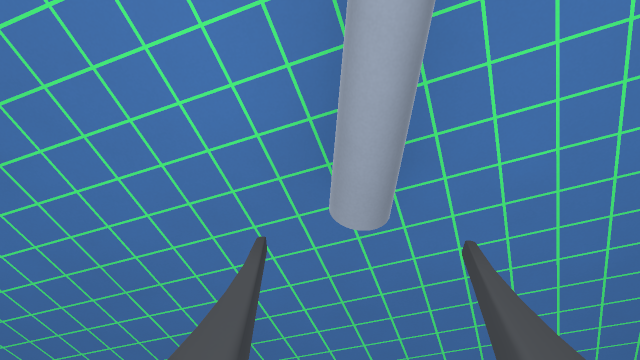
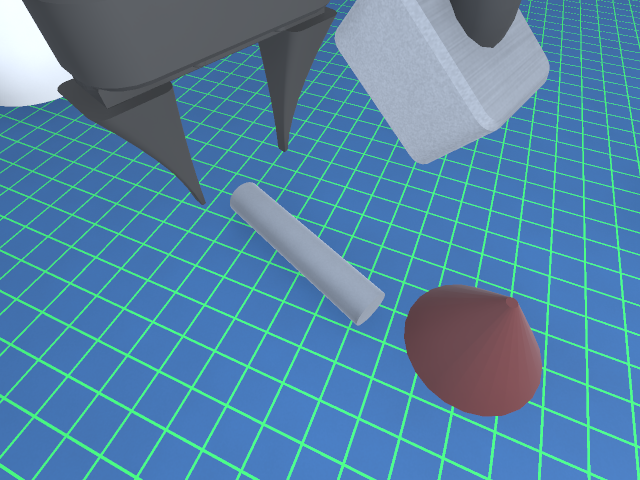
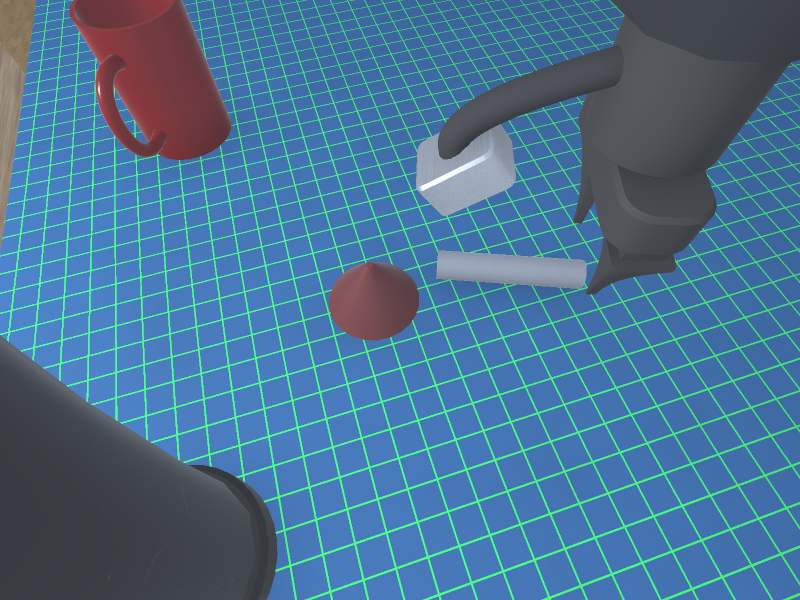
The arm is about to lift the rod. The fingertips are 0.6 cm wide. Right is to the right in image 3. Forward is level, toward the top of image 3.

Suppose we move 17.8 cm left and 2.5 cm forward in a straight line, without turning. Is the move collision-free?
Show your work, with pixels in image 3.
Path of the gripper's tip: [583, 256] to [300, 228]
Height above the table: 3.0 cm to 3.0 cm
After 12.0 cm, a finger hits the plastic cone at [385, 272].
Answer: No
